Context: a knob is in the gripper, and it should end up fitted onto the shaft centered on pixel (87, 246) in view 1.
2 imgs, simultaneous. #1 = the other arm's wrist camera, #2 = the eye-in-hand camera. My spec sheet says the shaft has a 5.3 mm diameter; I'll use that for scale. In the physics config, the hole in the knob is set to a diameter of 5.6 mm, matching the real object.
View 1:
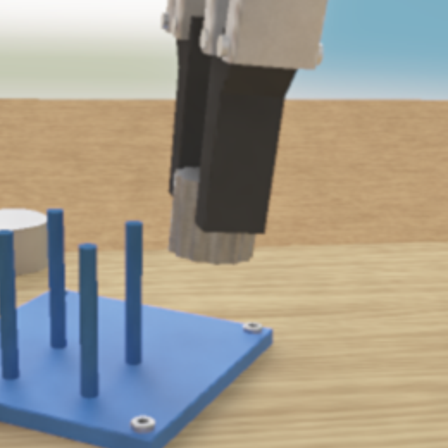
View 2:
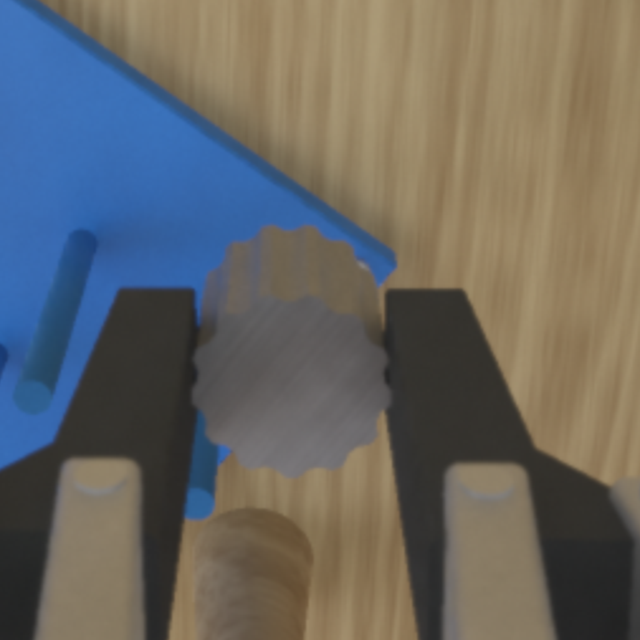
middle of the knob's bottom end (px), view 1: (210, 252)
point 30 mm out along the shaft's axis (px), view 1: (86, 134)
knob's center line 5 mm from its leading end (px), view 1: (212, 234)
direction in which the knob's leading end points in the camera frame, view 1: [-0.10, 0.92, 0.37]
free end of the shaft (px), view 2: (195, 504)
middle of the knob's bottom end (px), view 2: (290, 306)
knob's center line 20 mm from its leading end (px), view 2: (290, 385)
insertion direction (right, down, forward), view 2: [0.05, -0.30, 0.95]
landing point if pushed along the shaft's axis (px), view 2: (290, 302)
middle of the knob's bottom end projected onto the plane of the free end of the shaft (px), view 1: (210, 255)
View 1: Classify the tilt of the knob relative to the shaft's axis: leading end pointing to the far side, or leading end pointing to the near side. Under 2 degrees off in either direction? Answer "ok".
ok
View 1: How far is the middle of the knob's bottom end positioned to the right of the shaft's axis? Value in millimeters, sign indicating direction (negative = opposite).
+33.0
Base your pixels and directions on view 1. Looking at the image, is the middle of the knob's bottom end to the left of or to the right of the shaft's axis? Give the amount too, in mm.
right, 33.0 mm
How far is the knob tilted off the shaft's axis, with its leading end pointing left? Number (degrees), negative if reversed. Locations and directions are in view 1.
+4
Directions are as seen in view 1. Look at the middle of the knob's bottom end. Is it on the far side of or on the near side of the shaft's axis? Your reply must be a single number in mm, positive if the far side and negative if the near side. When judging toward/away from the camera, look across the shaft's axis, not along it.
-6.9
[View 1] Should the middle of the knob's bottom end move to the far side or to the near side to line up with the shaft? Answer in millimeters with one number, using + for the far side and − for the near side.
+6.9
